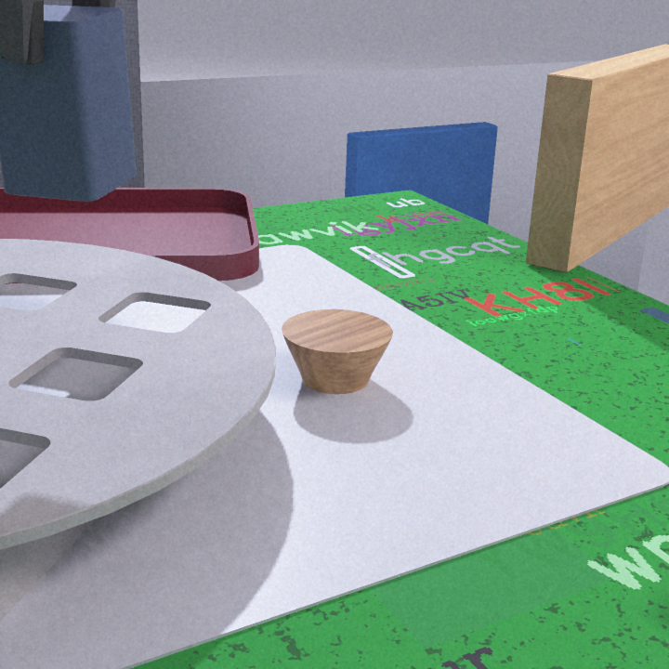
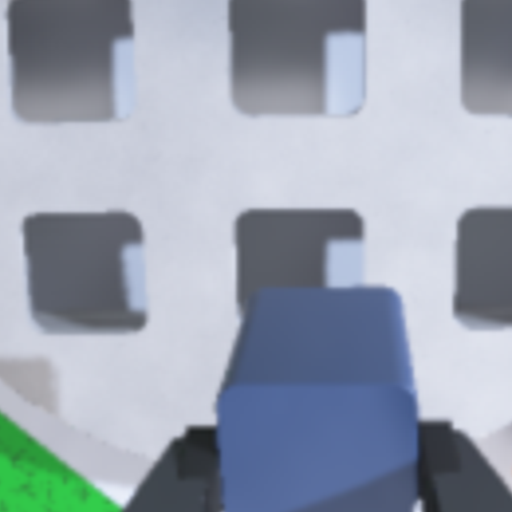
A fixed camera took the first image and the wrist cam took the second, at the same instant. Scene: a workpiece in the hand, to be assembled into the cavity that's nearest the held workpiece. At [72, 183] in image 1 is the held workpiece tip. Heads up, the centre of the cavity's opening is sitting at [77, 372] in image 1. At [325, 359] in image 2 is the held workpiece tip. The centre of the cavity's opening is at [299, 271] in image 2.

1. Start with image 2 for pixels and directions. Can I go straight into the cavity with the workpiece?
Not yet. Tilt the workpiece's rear end 2.4 degrees right, pivoting on its tip. Move the workpiece 5.3 mm left. Then push it straight in.

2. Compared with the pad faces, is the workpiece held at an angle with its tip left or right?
Right
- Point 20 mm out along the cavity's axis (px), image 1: [73, 312]
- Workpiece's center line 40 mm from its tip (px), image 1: [56, 41]
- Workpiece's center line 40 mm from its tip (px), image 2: [319, 453]
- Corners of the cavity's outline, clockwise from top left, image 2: [232, 209], [365, 207], [364, 331], [237, 332]
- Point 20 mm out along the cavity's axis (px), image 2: [299, 297]
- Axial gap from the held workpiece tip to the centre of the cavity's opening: 57.9 mm
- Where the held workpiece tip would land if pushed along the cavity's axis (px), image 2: [321, 269]
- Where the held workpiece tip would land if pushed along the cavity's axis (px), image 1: [84, 365]

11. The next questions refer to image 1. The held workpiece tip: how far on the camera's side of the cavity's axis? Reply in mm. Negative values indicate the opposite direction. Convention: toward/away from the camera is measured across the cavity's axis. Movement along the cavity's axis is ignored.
-4.8

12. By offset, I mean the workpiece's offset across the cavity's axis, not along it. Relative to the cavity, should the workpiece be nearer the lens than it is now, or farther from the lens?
Nearer
